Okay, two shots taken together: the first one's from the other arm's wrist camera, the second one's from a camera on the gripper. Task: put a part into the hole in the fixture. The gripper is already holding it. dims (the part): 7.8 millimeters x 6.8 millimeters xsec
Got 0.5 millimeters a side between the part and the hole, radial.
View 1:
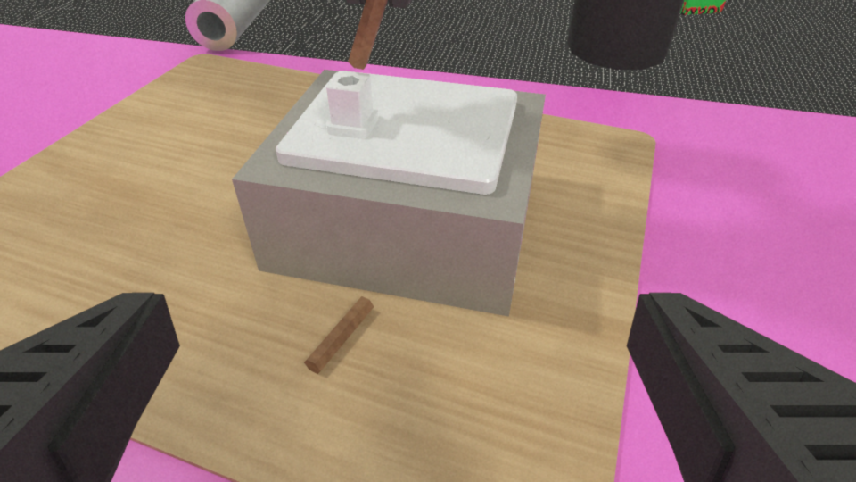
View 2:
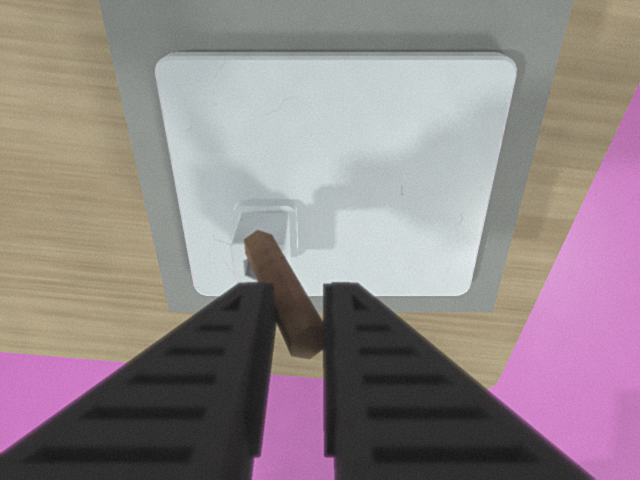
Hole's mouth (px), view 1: [348, 80]
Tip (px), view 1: [357, 63]
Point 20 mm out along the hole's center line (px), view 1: [343, 29]
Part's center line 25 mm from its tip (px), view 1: [375, 5]
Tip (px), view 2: [258, 244]
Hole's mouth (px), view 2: [259, 268]
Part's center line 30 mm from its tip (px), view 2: [299, 322]
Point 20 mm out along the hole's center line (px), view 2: [248, 321]
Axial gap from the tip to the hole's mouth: 2.8 mm
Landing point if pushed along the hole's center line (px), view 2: [259, 237]
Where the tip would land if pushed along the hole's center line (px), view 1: [357, 70]

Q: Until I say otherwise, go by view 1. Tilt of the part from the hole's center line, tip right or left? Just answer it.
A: Left

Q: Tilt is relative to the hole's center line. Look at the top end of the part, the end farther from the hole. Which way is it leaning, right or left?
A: Right

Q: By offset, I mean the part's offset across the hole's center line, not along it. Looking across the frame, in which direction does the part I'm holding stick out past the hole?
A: To the right.

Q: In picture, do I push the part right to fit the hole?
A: No

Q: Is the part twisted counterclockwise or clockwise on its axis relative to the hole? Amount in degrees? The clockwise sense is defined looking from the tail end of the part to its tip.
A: 0°

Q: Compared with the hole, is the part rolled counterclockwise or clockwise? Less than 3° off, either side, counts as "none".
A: none

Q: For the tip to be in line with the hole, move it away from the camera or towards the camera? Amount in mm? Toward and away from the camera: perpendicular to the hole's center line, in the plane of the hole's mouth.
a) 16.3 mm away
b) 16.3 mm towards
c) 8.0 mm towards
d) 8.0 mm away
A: c

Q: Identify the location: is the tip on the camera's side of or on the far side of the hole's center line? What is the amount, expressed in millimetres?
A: Far side, 8.0 mm

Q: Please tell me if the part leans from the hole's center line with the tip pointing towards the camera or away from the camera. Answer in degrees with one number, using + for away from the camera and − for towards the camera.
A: 7

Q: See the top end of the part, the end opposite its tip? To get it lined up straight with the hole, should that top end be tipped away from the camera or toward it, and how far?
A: Away from the camera, 7 degrees.
